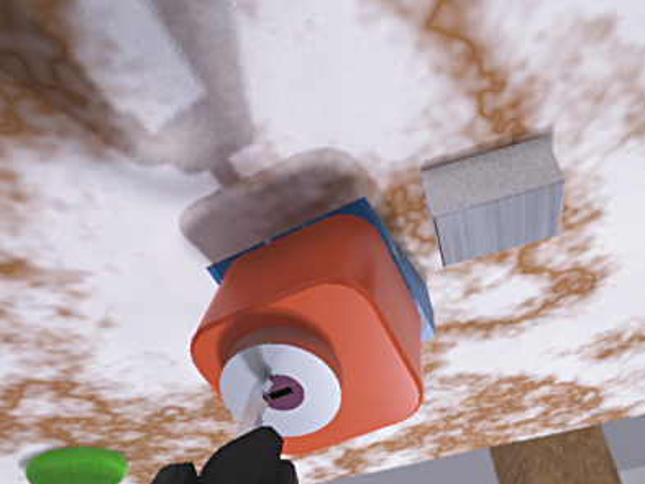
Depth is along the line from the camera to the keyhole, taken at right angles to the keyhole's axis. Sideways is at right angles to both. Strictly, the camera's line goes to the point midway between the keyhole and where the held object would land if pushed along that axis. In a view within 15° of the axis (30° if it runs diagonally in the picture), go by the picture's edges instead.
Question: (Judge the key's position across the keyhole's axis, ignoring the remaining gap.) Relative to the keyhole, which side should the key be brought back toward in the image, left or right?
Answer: Right
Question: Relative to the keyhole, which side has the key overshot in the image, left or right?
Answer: Left
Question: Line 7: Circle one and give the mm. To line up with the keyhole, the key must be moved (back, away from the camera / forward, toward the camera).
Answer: Back, away from the camera, 4 mm
